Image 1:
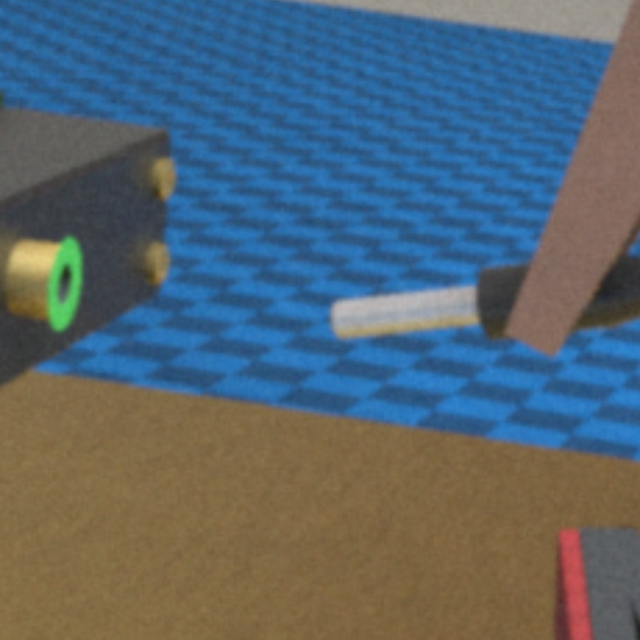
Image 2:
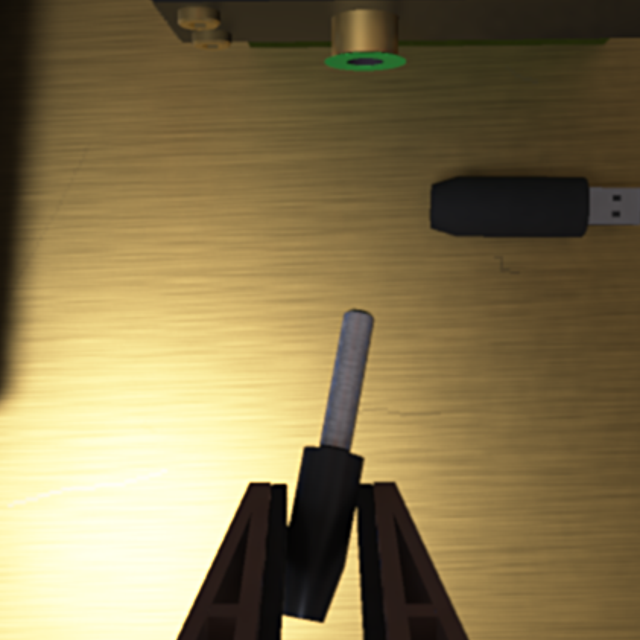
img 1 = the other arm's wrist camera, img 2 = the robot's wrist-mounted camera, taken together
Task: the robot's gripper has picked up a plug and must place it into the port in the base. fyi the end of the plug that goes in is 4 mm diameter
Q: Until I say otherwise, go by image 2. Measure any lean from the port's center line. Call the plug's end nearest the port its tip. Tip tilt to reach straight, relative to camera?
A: 16° toward the camera.

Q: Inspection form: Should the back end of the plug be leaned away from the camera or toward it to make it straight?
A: The back end should be leaned 16° away from the camera.

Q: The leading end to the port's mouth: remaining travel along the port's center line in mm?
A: 30.9 mm

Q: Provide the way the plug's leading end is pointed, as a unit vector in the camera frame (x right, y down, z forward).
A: [0.18, -0.96, 0.20]

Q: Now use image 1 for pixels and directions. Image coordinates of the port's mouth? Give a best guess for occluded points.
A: (64, 284)

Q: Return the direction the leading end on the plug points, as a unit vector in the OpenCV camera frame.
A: [-0.90, 0.05, 0.44]

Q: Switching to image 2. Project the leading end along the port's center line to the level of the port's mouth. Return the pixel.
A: (360, 60)

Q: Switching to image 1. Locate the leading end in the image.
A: (335, 320)

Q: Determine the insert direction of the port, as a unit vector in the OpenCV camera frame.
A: [-0.97, -0.17, 0.20]

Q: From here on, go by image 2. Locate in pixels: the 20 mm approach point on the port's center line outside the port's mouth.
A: (364, 224)

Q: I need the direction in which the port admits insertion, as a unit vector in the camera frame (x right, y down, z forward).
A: [0.00, -1.00, -0.07]

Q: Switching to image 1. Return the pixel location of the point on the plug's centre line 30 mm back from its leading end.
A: (598, 291)

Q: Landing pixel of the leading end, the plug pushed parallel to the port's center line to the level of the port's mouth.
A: (62, 279)

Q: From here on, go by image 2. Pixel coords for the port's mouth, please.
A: (365, 61)

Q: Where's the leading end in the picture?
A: (360, 312)

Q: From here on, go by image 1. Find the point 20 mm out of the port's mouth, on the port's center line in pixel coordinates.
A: (239, 310)

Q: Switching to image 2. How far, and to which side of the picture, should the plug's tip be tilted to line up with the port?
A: 10° to the left

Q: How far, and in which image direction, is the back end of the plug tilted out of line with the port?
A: 10° to the left

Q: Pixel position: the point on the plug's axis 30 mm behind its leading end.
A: (315, 551)
